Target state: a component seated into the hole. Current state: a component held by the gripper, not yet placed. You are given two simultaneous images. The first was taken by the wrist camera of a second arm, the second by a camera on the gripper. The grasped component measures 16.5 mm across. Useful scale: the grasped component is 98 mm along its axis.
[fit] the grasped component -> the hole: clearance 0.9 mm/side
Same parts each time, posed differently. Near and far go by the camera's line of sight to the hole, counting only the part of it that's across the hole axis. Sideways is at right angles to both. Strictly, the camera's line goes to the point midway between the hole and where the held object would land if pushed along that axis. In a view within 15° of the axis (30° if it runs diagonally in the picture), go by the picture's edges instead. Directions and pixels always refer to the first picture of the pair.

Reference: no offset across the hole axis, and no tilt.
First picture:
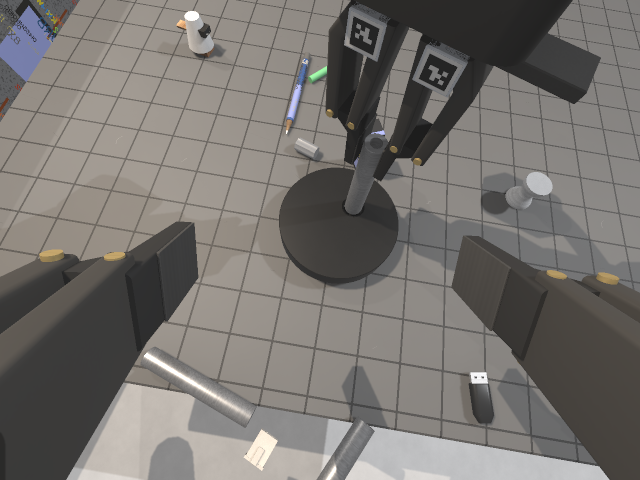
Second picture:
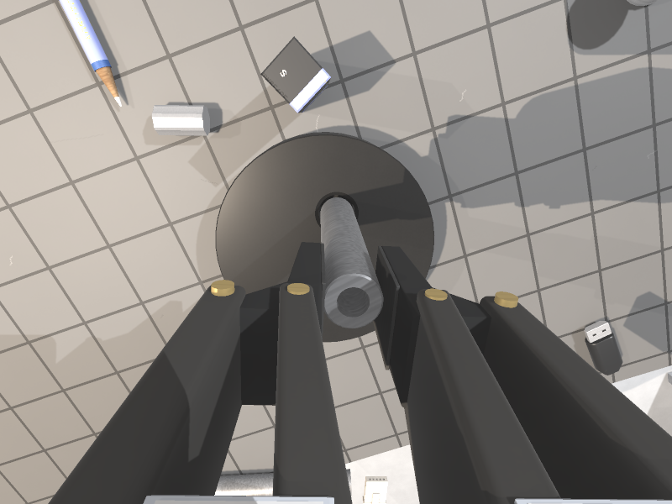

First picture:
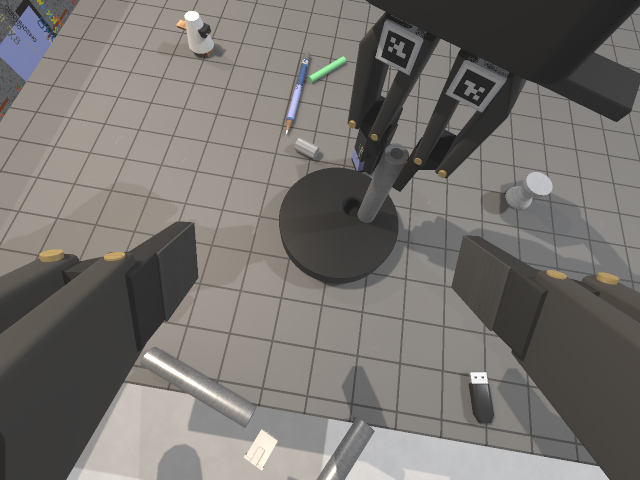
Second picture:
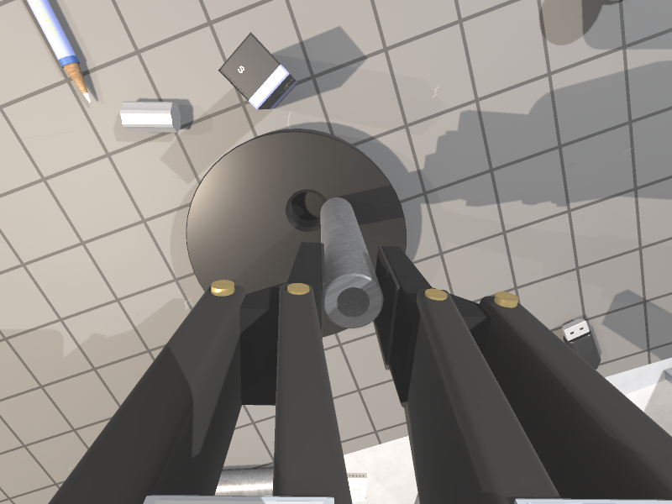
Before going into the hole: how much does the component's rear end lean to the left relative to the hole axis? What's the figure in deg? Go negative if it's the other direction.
0
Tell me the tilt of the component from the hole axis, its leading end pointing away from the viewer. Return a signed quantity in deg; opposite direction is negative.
-1
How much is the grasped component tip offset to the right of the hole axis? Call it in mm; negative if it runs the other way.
14
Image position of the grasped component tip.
(366, 214)

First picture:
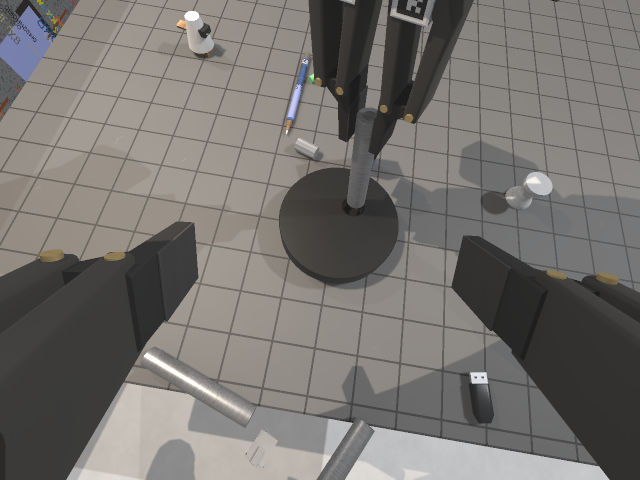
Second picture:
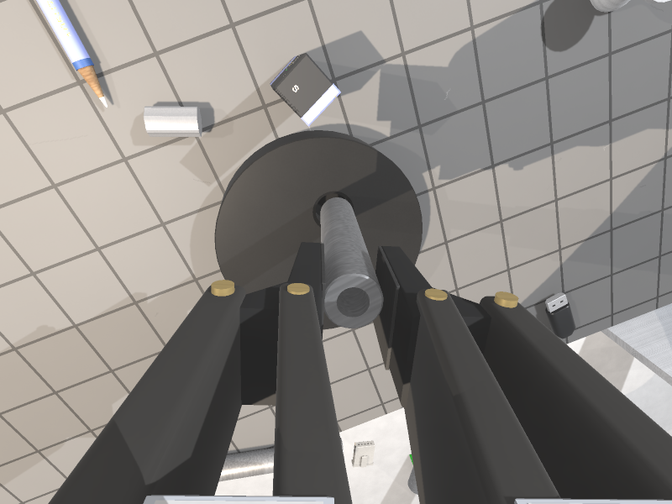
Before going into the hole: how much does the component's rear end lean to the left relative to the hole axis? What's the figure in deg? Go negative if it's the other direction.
6
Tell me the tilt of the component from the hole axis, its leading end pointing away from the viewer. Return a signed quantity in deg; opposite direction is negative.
-6
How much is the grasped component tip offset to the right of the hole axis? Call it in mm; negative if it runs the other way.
0
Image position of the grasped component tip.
(355, 200)

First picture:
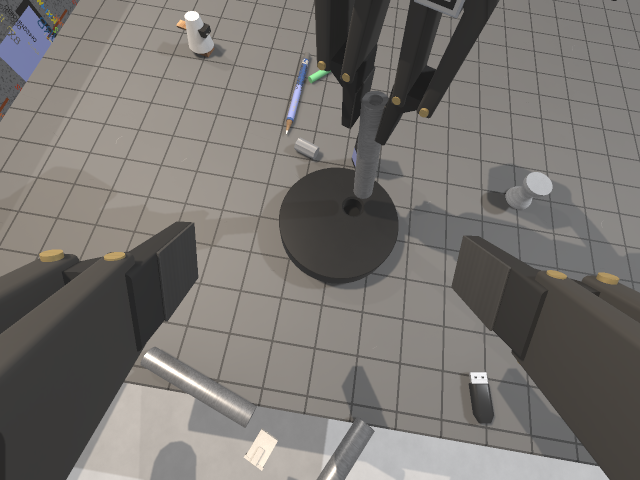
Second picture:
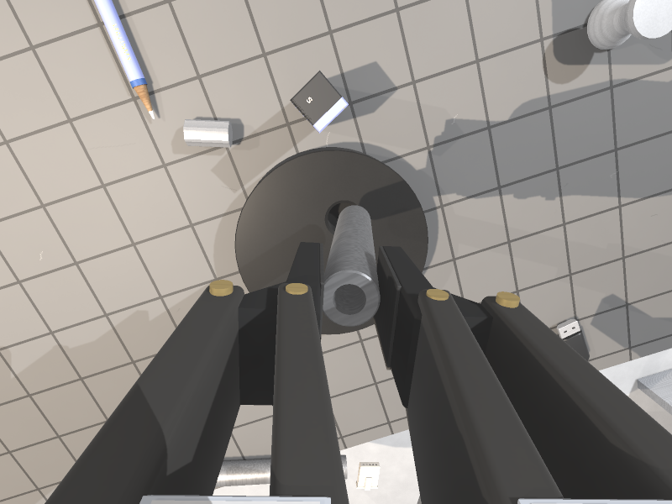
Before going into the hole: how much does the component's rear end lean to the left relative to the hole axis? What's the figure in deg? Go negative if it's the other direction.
7
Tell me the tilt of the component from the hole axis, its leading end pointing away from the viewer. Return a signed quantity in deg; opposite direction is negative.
-3
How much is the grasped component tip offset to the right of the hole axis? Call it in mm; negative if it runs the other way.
3
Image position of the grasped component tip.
(363, 190)

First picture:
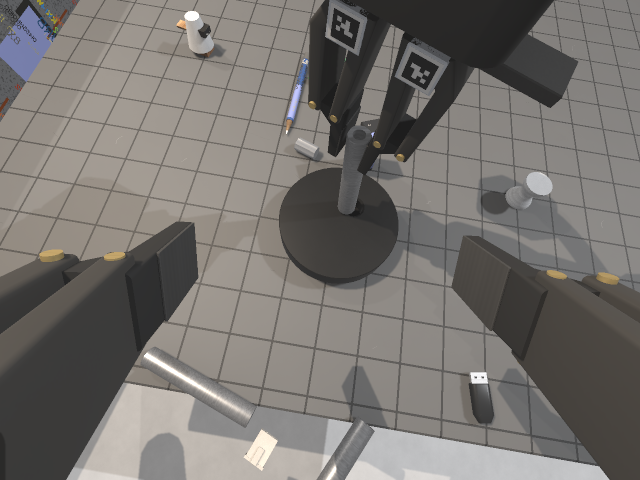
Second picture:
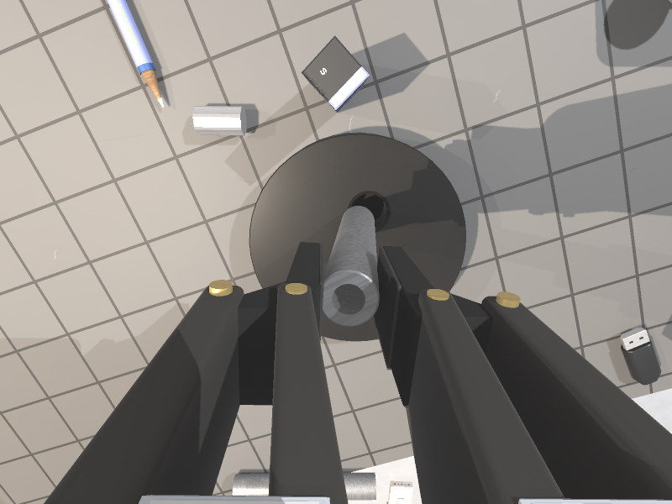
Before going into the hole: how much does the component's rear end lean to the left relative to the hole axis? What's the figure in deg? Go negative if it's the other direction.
4
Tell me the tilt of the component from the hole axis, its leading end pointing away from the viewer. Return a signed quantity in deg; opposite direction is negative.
-2
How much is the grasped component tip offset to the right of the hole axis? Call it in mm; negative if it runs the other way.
-6
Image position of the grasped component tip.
(346, 206)

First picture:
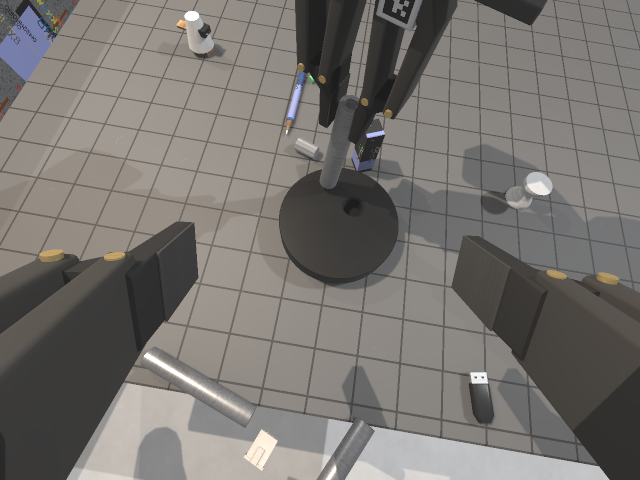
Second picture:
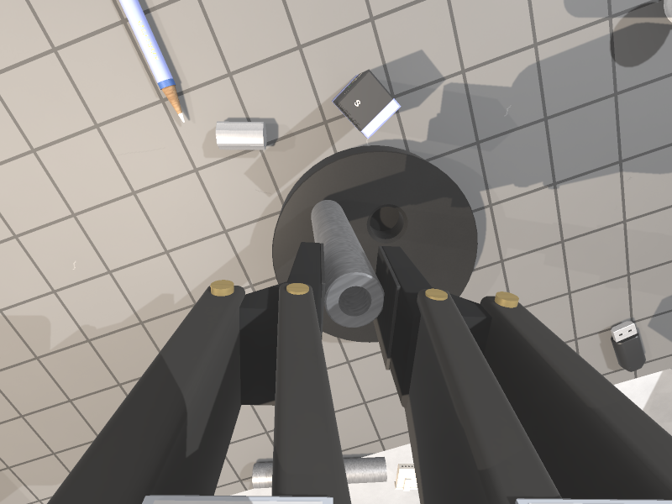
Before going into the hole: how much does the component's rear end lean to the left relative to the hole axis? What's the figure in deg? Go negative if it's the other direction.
-4
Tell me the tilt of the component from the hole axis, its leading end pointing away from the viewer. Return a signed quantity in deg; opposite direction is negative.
-2
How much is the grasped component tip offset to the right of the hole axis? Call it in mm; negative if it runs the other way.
-29
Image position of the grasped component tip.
(328, 181)
